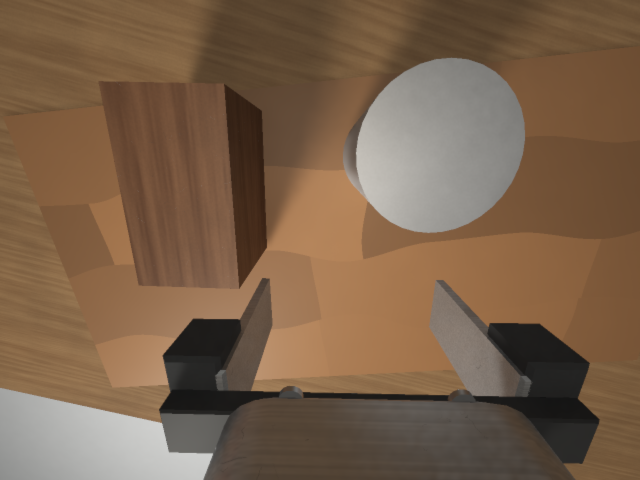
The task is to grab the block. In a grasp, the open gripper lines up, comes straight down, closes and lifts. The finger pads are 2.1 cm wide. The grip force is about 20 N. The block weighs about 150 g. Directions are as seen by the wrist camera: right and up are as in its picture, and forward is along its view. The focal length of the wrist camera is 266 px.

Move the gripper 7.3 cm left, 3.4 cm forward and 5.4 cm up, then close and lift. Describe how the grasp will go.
It's held firmly, and lifts cleanly.

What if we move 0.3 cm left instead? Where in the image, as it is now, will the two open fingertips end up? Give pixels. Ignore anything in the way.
(263, 301) and (423, 303)

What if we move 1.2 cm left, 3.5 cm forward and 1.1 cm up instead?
(261, 265) and (382, 266)

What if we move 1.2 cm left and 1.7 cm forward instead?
(252, 293) and (390, 294)
